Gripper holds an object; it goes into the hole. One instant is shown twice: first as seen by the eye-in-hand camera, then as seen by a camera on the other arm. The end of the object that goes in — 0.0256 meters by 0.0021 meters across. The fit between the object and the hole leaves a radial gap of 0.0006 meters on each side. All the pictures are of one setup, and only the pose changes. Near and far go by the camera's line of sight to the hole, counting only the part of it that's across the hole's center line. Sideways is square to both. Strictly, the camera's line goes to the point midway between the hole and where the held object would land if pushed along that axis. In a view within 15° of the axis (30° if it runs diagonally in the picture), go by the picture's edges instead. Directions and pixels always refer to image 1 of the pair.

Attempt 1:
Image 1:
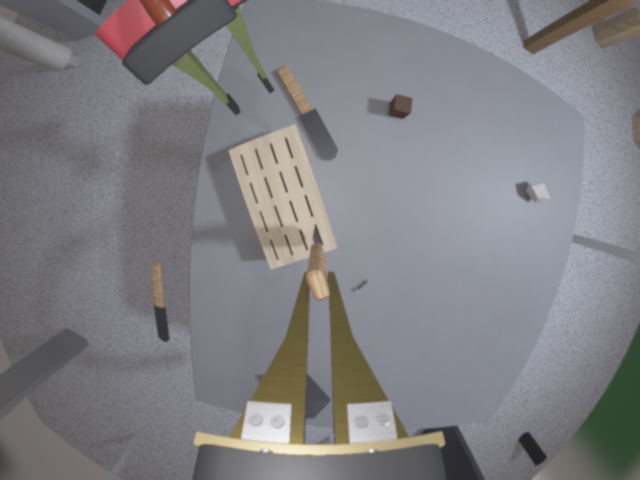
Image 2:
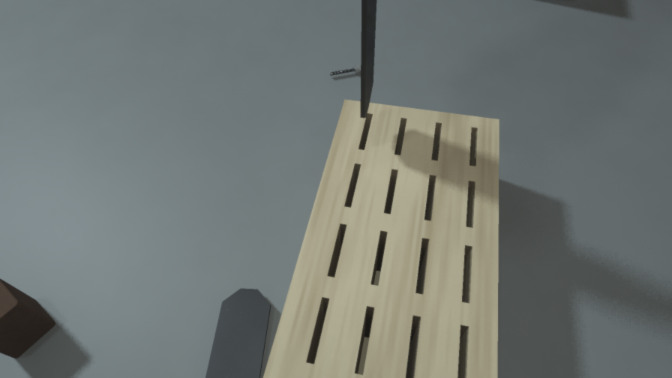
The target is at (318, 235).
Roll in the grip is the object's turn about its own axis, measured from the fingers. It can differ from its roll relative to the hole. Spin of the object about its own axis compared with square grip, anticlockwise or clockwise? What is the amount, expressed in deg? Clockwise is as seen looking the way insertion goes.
19° anticlockwise
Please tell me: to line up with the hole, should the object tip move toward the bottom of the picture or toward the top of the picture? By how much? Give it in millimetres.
0.1 mm down
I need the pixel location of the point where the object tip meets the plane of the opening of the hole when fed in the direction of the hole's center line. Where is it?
(318, 235)

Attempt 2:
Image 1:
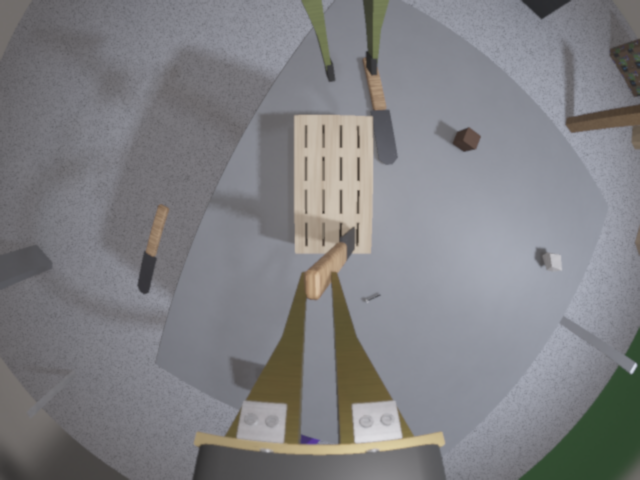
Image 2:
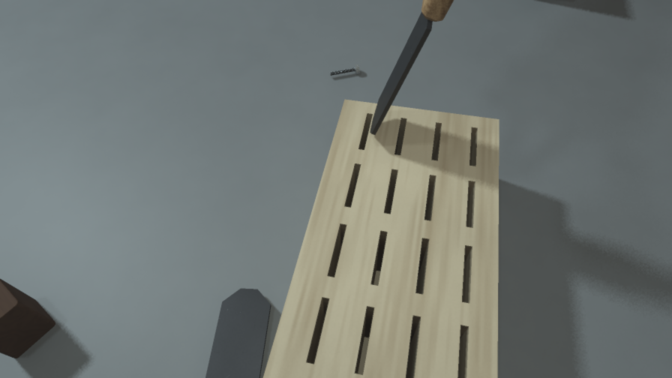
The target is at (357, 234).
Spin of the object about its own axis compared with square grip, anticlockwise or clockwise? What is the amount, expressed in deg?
1° anticlockwise
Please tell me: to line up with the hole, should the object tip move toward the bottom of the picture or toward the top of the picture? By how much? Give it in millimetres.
2.0 mm up
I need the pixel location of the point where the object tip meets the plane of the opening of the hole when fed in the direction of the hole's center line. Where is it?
(354, 236)

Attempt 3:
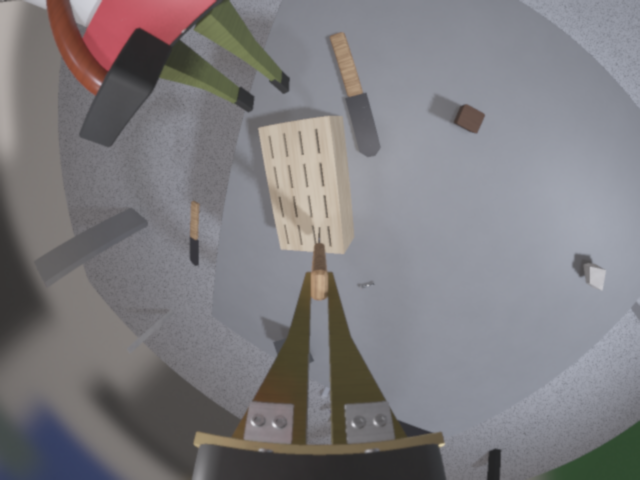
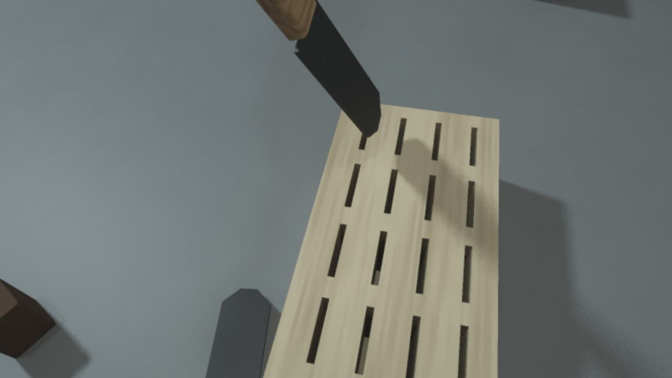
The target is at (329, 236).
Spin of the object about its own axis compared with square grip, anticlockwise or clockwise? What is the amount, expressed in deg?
0°
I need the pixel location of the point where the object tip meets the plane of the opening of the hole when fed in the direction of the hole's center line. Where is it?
(323, 233)
